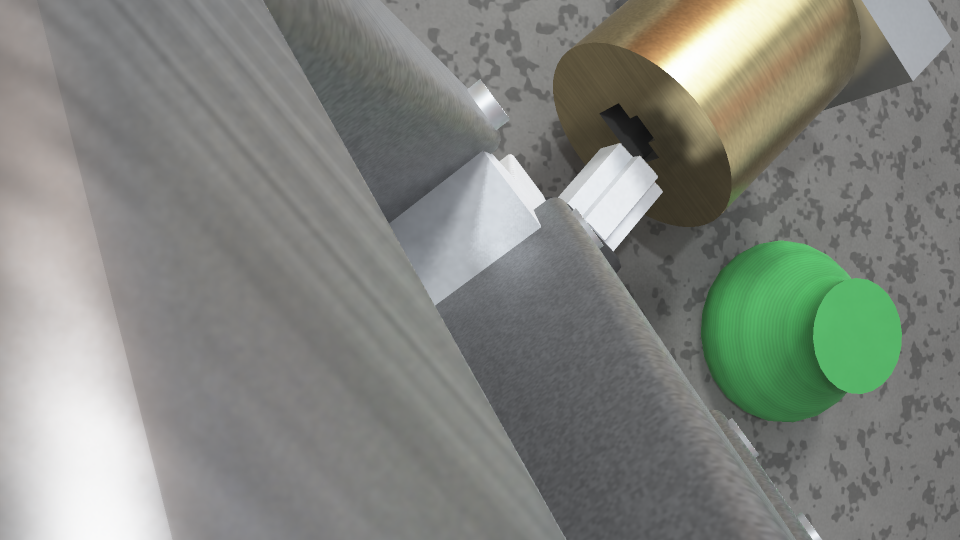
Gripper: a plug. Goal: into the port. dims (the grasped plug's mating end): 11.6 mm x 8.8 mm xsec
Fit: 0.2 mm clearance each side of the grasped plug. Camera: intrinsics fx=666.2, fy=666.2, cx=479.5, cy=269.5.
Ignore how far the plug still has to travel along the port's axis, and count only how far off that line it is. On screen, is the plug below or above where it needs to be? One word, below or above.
below
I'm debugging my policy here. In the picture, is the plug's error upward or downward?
Downward
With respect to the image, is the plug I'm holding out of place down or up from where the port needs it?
down
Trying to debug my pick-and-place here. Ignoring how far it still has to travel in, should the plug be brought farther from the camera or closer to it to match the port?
Farther
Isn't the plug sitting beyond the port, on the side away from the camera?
No
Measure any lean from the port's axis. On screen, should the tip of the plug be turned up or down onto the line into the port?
down
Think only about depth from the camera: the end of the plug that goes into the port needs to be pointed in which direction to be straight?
Away from the camera
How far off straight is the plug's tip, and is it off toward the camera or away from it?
5°, toward the camera
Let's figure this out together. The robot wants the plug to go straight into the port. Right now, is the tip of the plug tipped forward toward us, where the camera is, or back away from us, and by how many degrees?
Forward toward us, 5 degrees.
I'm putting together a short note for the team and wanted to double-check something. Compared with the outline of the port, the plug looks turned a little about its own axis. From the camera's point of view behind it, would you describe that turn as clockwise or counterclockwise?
Clockwise
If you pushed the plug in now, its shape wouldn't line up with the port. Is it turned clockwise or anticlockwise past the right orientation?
It's turned clockwise past it.
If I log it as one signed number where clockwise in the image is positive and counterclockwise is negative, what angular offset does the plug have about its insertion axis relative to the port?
3°
